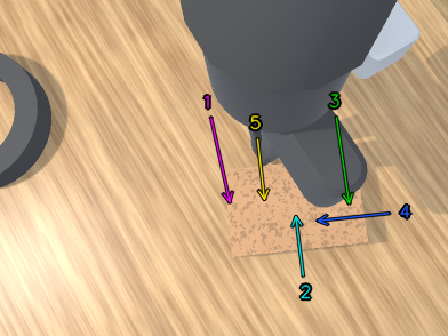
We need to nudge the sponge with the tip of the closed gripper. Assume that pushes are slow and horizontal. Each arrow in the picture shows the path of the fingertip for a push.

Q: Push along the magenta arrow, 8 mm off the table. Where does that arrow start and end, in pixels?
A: From (211, 117) to (229, 201)

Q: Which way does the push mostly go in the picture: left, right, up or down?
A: down

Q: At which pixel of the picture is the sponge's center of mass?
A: (293, 207)

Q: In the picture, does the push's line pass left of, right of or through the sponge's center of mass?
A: Left of it

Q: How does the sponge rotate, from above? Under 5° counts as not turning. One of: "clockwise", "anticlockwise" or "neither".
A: anticlockwise
